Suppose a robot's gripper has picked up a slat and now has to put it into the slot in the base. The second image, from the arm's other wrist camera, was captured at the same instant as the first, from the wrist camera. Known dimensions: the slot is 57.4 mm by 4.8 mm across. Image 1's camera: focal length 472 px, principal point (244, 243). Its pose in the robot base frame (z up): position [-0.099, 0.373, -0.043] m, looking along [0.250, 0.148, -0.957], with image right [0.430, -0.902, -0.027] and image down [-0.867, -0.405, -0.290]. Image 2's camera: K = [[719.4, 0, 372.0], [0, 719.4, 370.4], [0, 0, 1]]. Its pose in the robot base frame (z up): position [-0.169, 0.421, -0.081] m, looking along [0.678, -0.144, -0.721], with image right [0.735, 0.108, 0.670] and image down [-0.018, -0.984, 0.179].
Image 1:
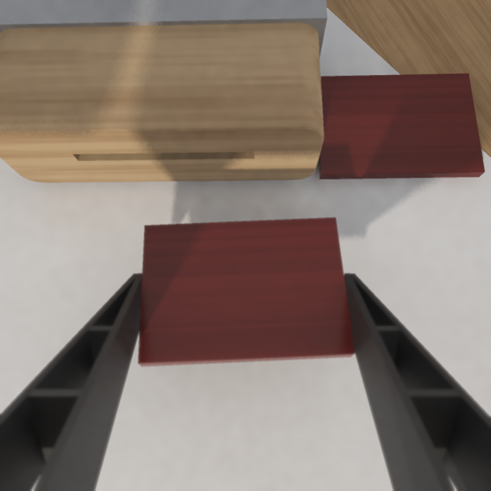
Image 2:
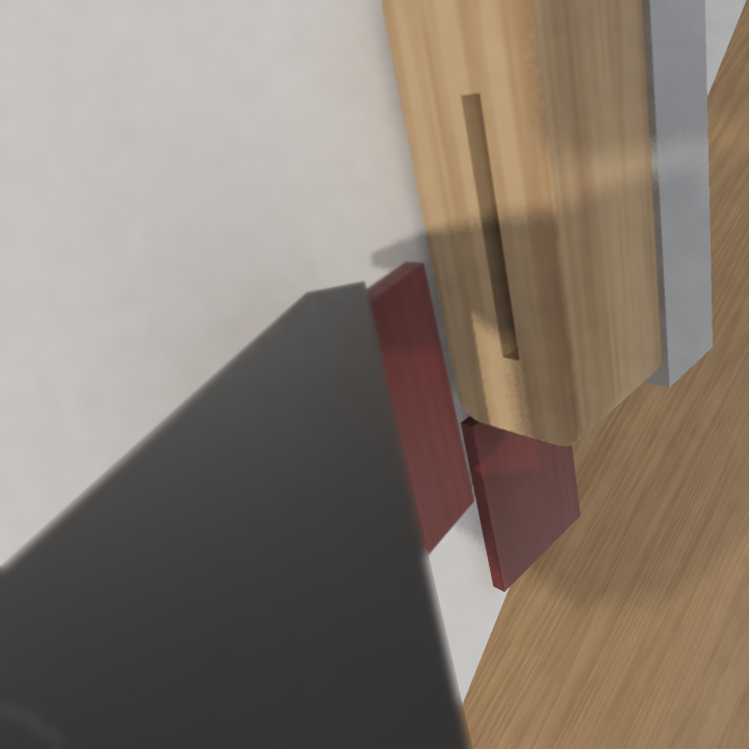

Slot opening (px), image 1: (164, 156)
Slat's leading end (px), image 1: (240, 224)
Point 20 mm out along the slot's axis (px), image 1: (161, 215)
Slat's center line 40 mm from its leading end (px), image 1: (246, 358)
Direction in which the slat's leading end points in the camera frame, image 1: [-0.04, -0.91, 0.41]
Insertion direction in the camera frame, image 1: [0.00, -0.96, 0.29]
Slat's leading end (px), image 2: (443, 390)
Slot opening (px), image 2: (492, 237)
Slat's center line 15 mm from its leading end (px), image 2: (400, 431)
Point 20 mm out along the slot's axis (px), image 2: (428, 272)
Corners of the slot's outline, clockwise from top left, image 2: (460, 95), (479, 92), (519, 361), (502, 357)
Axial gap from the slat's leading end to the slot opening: 23.4 mm
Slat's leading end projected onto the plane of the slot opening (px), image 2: (512, 342)
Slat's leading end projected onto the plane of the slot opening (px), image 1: (240, 153)

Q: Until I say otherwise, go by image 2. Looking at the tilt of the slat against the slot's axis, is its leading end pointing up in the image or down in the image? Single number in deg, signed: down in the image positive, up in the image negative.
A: -6

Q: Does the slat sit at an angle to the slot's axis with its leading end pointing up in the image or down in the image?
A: Up

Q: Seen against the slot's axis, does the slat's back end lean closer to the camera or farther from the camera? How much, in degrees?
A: Closer, 5°

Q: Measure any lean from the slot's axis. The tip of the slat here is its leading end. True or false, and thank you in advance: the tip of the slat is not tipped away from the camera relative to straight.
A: False

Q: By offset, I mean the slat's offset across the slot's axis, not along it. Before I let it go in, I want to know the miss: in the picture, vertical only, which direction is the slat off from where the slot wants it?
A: Down

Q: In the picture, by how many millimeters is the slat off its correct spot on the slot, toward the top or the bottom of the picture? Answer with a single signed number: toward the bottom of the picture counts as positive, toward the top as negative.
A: +21.5 mm

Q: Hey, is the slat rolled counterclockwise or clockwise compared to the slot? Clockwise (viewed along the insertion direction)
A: Clockwise

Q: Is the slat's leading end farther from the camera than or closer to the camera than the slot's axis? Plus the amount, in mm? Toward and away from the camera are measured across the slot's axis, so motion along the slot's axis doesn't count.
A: Farther, 11.4 mm

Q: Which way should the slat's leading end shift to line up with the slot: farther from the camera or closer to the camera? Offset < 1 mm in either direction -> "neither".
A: Closer

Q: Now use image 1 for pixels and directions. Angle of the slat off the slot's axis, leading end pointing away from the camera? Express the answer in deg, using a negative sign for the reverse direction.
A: 8

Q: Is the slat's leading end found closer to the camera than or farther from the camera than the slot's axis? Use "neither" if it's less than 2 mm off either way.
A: Closer

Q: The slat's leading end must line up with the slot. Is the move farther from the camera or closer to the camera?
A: Farther
